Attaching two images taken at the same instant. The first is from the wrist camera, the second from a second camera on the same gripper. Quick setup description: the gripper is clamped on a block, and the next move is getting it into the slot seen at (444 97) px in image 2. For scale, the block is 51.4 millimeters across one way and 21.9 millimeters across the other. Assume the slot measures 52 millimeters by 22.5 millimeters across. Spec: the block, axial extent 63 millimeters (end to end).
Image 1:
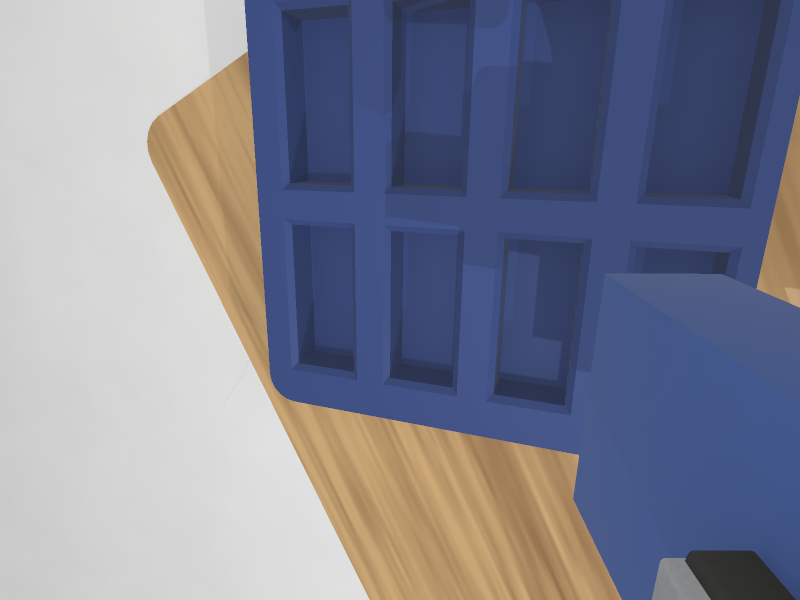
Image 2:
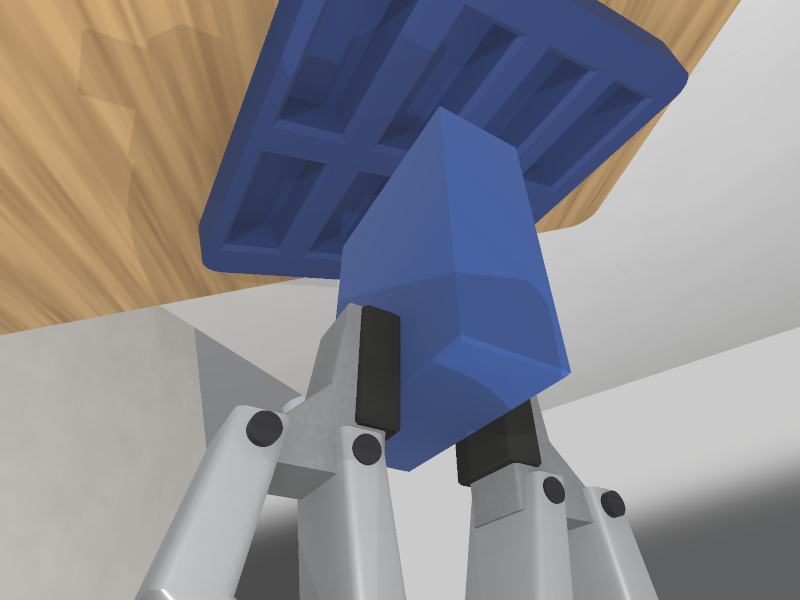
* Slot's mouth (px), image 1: x=535, y=326
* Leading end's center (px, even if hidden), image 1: x=639, y=393
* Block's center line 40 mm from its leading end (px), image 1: x=783, y=546
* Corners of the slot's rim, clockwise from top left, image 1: x=503, y=239, x=584, y=244, x=564, y=408, x=492, y=397
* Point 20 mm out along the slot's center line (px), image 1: x=529, y=349
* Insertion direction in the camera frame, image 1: [0.32, -0.27, 0.91]
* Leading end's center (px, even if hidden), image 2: x=420, y=200
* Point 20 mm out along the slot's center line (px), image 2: x=464, y=140
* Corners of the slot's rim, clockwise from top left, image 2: x=465, y=12, x=520, y=39, x=428, y=159, x=378, y=147
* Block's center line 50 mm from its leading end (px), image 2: x=427, y=360
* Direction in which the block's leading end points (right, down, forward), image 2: [0.00, -0.78, 0.63]
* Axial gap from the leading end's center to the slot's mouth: 46 mm
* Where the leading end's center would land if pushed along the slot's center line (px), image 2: x=377, y=86
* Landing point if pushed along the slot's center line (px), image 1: x=621, y=324
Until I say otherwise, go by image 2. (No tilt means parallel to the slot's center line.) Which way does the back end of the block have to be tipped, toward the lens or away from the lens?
Away from the lens
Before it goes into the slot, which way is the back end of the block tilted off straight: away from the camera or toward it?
The back end is tilted 16° toward the camera.
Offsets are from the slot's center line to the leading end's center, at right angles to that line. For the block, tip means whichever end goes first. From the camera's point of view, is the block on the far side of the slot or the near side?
The near side
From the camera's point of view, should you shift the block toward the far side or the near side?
The far side
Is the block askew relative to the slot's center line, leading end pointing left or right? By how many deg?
Right, 11°
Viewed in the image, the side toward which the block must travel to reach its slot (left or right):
Right
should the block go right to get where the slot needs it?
yes
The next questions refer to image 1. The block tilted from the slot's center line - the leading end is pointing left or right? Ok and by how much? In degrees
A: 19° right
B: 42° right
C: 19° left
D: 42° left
C
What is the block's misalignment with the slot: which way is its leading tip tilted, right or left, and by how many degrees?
Left, 19 degrees
